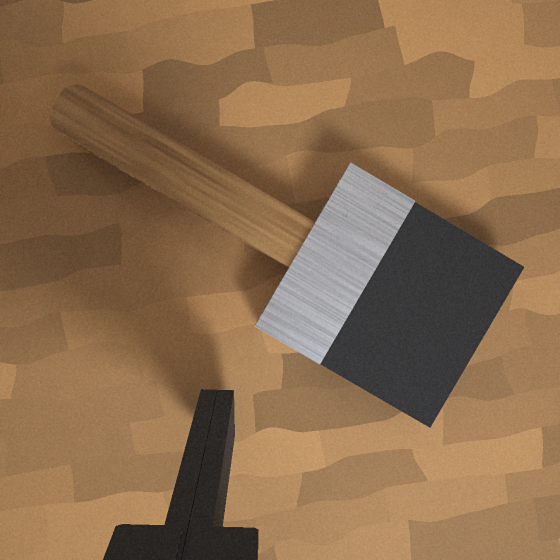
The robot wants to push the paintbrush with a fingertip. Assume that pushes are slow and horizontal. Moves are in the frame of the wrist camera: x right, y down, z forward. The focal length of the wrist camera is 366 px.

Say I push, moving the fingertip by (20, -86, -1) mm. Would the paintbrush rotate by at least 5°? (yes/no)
yes

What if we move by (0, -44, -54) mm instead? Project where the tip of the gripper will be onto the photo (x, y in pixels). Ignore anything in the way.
(176, 300)

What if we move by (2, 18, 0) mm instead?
(224, 463)
